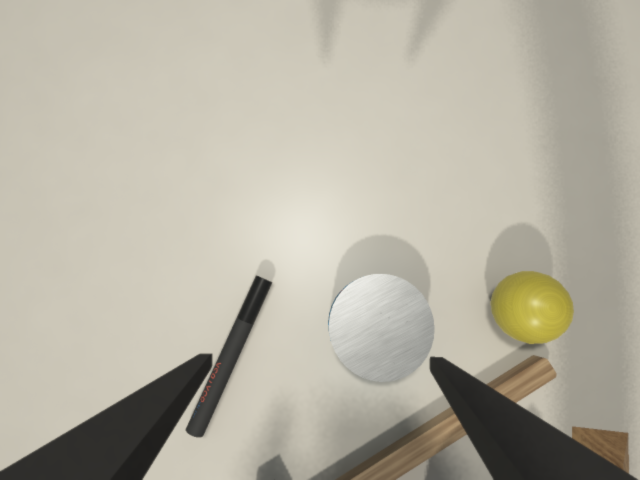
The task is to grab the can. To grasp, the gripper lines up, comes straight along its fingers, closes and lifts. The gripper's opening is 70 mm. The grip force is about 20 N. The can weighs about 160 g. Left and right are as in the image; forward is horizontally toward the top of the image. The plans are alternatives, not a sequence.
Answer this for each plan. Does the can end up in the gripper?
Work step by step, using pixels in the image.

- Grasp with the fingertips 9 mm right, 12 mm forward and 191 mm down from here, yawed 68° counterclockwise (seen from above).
Open fingertips: [316, 346] and [347, 268]
Their height above the table: 22 mm
Way in: clear.
The fingers overlap it by 14 mm from their tips.
They meet a corner or a slope.
That's too steep for friction to hold.
Answer: No

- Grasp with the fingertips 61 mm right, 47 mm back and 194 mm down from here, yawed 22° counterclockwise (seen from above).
Open fingertips: [356, 395] and [434, 363]
Their height above the table: 19 mm
Way in: clear.
Between the pads: nothing. They close 1 mm to the side of it.
Answer: No
